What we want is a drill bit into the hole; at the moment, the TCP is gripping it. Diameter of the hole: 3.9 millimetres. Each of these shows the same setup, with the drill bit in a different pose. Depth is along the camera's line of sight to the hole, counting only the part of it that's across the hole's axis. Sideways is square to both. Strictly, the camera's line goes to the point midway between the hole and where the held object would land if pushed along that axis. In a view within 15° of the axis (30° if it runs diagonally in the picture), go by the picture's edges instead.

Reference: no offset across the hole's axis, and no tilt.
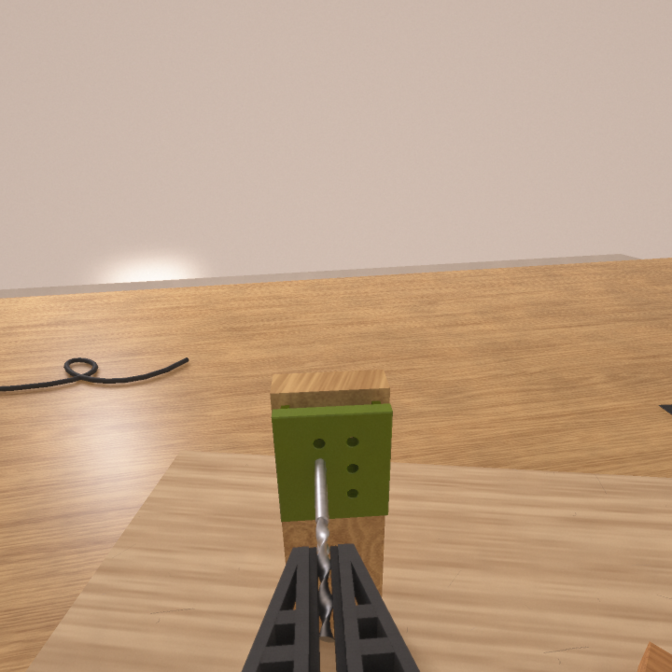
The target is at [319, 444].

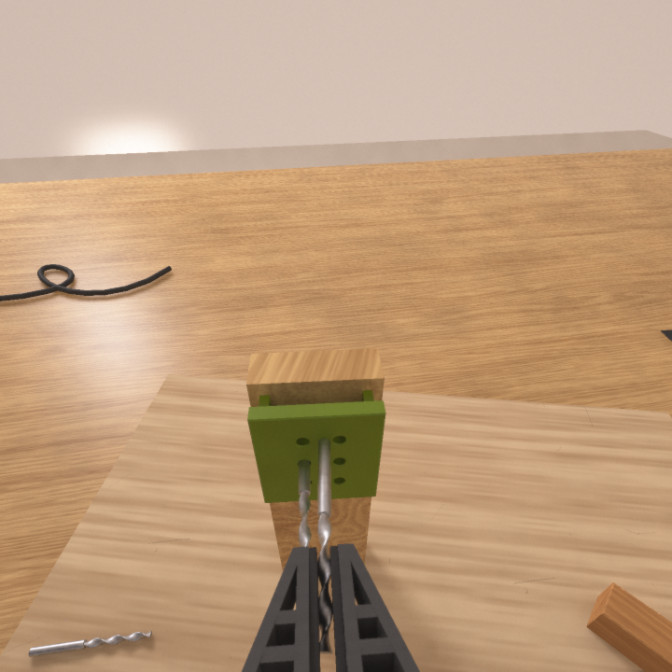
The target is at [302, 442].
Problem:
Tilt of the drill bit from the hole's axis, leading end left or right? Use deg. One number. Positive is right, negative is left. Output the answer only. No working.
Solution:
2
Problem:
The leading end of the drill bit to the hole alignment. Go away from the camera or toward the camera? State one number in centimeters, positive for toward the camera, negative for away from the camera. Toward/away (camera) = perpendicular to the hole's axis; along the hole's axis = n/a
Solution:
-0.06
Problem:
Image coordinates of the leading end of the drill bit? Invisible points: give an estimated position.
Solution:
[324, 440]

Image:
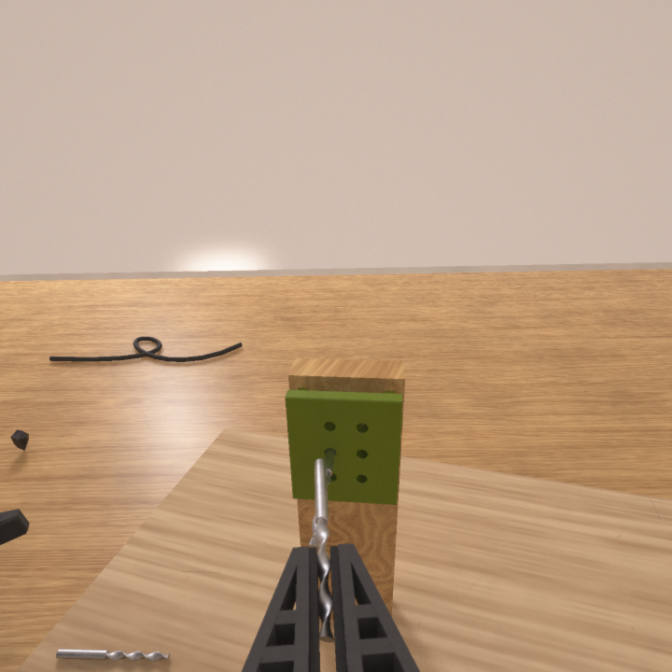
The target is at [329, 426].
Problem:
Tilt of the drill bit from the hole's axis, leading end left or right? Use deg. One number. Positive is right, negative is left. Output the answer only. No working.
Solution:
-9
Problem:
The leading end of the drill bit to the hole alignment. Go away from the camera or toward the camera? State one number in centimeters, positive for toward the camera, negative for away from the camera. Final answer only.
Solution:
0.23
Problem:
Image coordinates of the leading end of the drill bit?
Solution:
[319, 462]

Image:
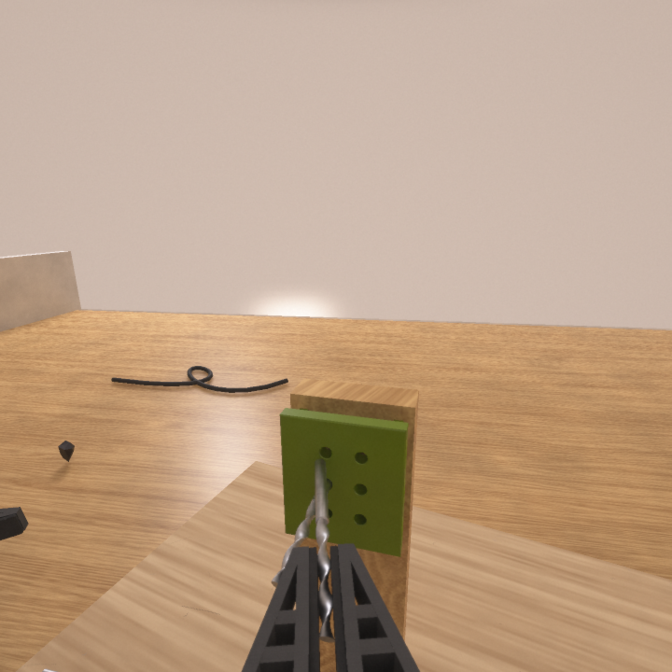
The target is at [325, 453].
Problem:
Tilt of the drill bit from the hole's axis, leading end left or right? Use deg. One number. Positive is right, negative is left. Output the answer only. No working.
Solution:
-20
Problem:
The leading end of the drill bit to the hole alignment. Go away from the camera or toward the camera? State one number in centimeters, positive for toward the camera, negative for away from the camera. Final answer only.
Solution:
0.35
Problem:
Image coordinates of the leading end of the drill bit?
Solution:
[319, 462]

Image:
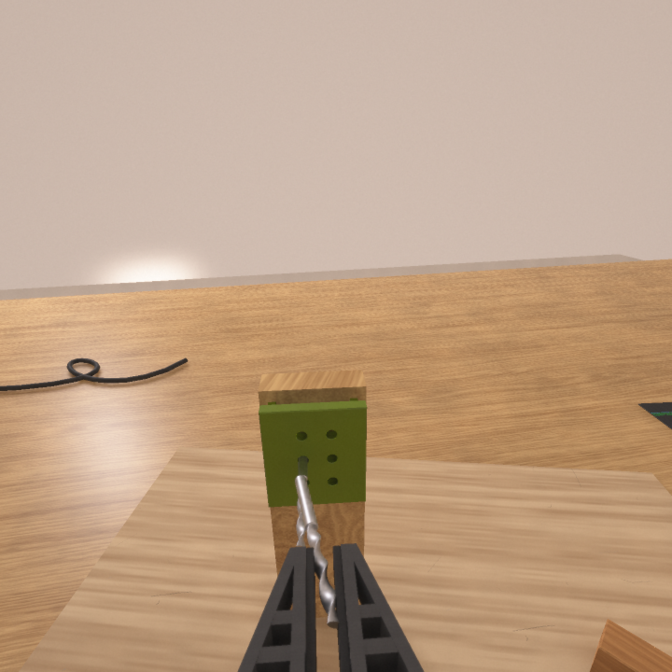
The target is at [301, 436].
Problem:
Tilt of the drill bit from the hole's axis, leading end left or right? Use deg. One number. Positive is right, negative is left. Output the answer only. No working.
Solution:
-8
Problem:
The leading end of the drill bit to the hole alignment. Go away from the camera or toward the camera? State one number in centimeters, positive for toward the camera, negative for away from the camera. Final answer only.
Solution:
-0.18
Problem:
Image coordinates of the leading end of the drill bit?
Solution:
[300, 479]

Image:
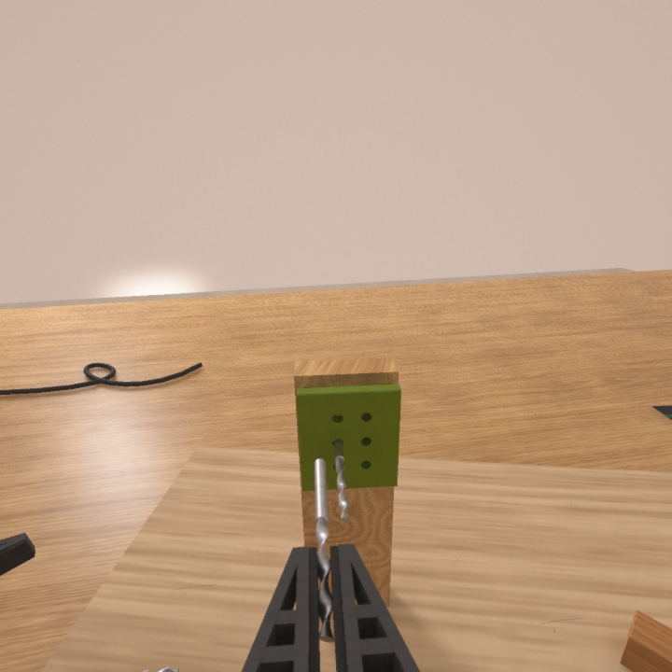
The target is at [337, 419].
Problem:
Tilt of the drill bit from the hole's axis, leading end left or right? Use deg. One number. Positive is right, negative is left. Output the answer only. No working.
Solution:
0
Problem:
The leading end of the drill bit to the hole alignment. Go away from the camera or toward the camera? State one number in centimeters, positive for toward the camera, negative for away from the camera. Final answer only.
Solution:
-0.34
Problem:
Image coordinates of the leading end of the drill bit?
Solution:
[319, 462]

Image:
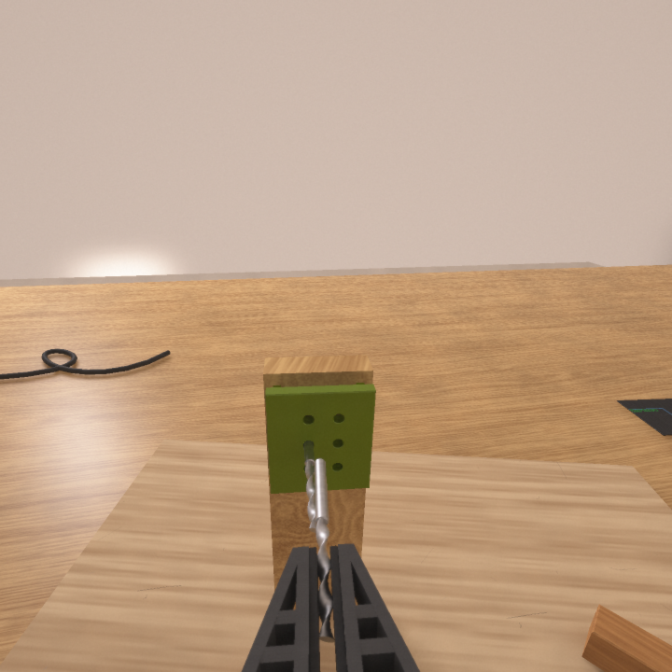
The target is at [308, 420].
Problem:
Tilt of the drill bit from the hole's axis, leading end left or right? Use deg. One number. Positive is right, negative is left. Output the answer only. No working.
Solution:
2
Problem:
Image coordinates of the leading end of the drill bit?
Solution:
[319, 462]

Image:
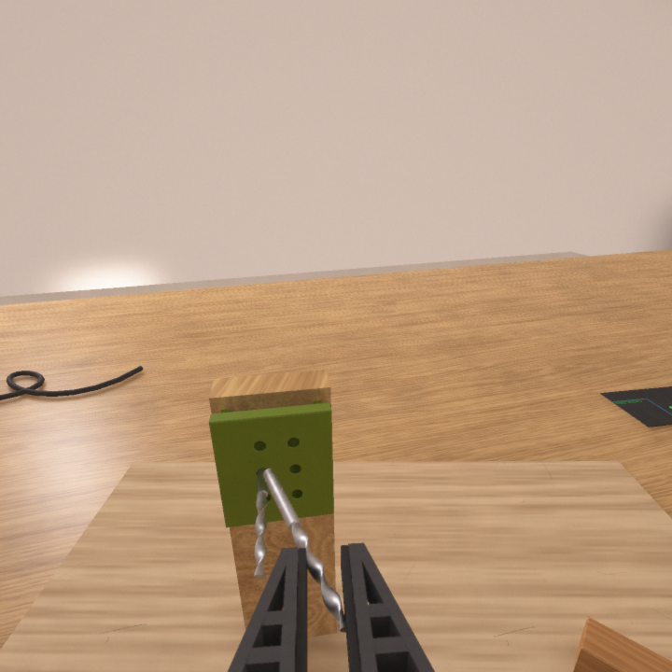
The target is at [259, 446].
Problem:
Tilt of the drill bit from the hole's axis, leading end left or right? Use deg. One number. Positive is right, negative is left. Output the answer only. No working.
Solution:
-18
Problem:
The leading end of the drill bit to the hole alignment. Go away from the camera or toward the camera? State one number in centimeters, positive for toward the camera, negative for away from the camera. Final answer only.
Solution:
0.02
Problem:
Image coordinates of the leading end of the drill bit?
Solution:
[268, 472]
